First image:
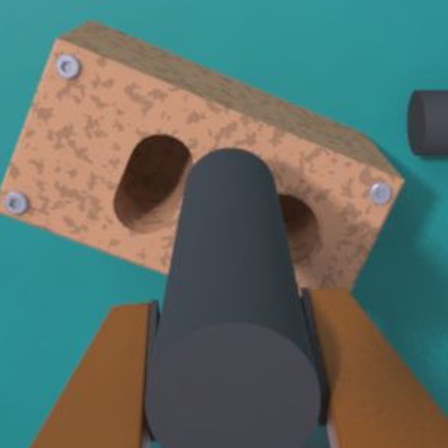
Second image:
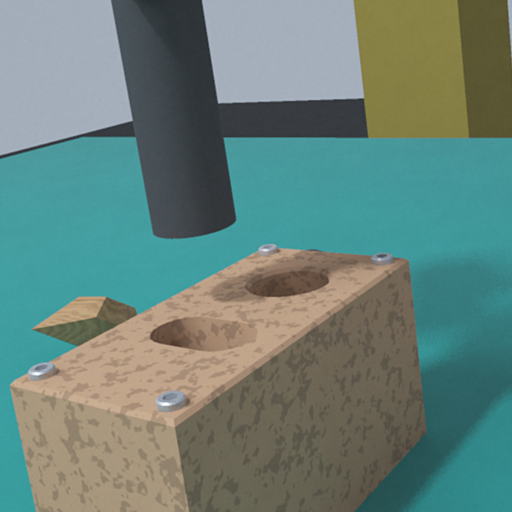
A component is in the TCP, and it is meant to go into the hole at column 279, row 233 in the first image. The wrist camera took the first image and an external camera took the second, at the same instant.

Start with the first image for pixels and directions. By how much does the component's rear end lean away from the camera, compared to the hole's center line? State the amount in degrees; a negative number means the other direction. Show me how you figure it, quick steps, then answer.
If it were straight, the component would be seen about 19° from end-on
It's seen about 18° from end-on
Its rear end leans 19 - 18 = 1° nearer to the camera, so its tip points further from the camera
So: -1

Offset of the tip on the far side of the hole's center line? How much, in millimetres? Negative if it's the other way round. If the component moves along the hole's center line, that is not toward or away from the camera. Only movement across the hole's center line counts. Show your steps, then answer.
The first image: tip at (230,191), hole at (279,233)
The second image: tip at (194,225), hole at (288,281)
Let g be the gap along the axis, d the offset away from the first image's camera, and s the offset to the right in the first image
s ≈ -11.0 mm
In the first image it looks -12.5 mm out along the axis: 0.39 g + 0.92 d + 0.07 s = -12.5
In the second image it looks 17.7 mm out along the axis: 0.95 g - 0.02 d + 0.32 s = 17.7
Solving: g = 21.9 mm, d = -22.0 mm
So: -22.0

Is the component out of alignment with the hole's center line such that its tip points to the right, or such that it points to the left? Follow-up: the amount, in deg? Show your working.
Tip at (230,191)
50 mm back along its center line: (231,282)
If it were straight, that would be at (236,284)
The difference has a component of 4.5 px to the left
At about 5.73 px/mm, that's 4.5 / 5.73 = 0.8 mm
Its rear end leans asin(0.8 / 50) = 1° that way, so its tip points to the right
So: 1 deg right
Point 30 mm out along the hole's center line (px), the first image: (290,281)
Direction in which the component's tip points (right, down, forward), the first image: [-0.04, -0.22, 0.97]
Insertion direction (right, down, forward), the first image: [-0.05, -0.23, 0.97]
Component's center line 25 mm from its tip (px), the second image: (179,133)
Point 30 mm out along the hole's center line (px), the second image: (274,177)
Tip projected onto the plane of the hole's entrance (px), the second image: (206,303)
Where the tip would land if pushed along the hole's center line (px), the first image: (228,166)

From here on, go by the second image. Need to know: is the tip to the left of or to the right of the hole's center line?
Left
